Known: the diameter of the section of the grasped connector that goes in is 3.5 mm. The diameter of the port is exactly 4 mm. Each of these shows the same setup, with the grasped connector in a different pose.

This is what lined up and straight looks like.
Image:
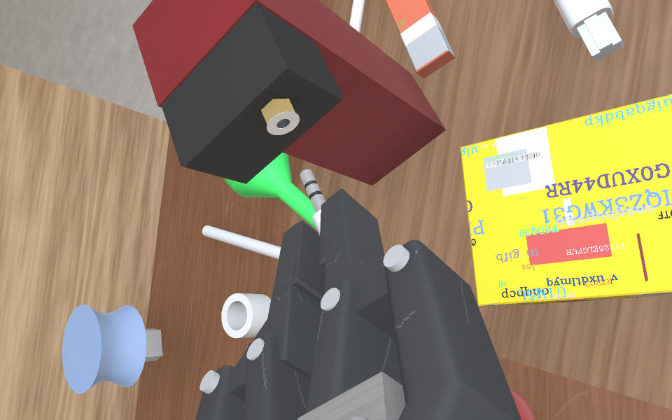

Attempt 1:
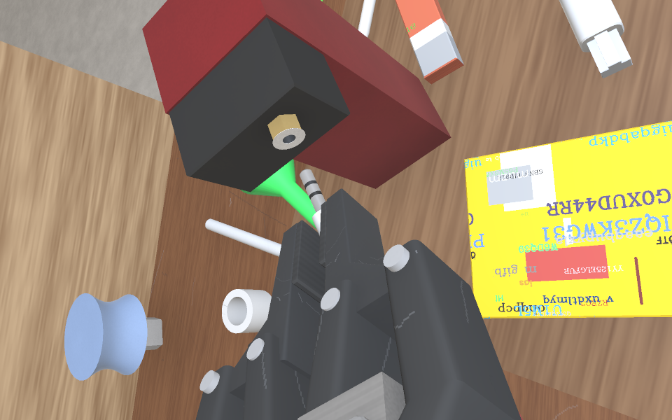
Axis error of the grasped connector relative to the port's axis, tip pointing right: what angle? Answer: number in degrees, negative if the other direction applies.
-2
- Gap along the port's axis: 14.0 mm

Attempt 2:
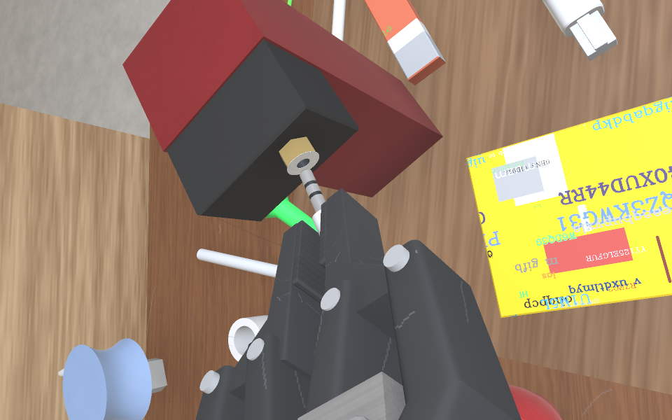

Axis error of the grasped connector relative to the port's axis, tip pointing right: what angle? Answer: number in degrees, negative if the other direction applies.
6
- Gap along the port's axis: 2.9 mm

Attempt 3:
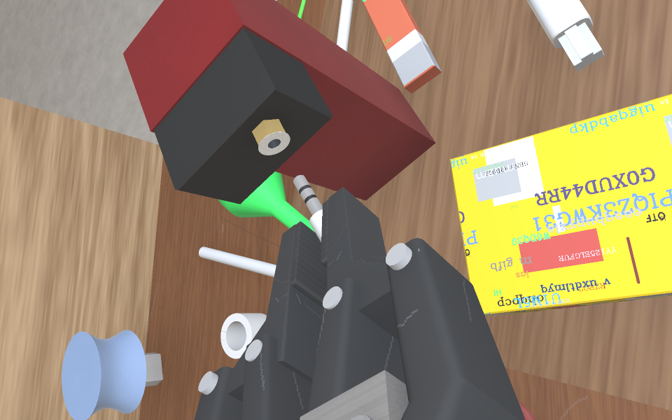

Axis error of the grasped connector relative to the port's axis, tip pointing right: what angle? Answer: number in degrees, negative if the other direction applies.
-3
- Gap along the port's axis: 15.7 mm

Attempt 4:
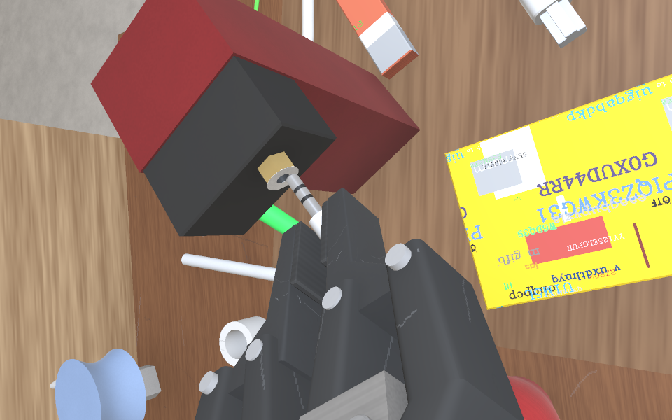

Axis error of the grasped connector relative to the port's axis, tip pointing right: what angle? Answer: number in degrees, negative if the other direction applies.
-1
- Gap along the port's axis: 1.9 mm

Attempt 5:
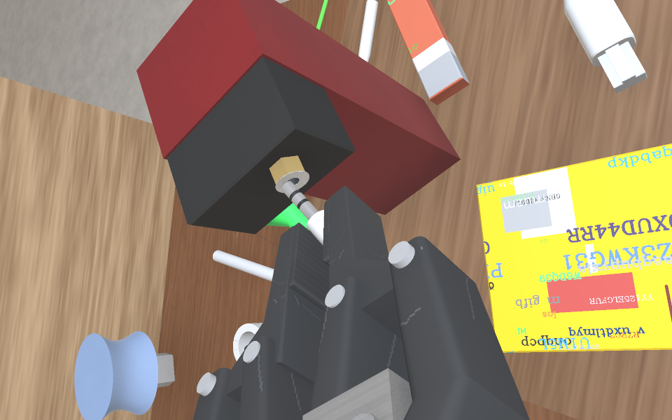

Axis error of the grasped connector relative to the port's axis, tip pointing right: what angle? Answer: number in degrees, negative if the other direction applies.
-16
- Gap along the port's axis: 0.5 mm

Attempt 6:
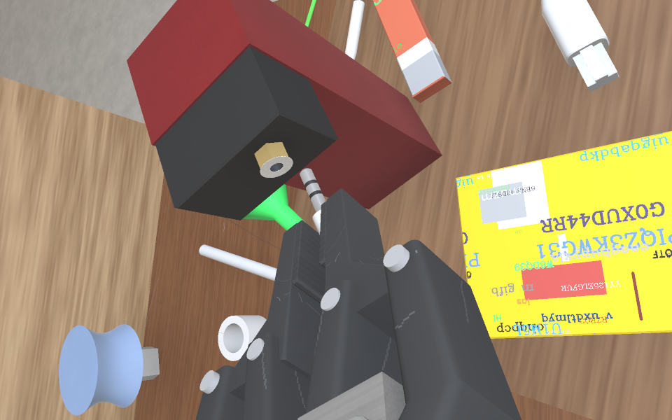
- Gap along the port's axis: 7.8 mm

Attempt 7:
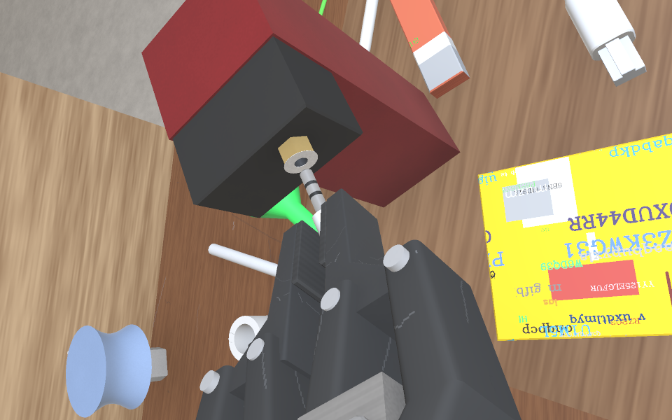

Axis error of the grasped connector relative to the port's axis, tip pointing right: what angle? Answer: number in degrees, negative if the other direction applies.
0
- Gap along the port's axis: 3.3 mm
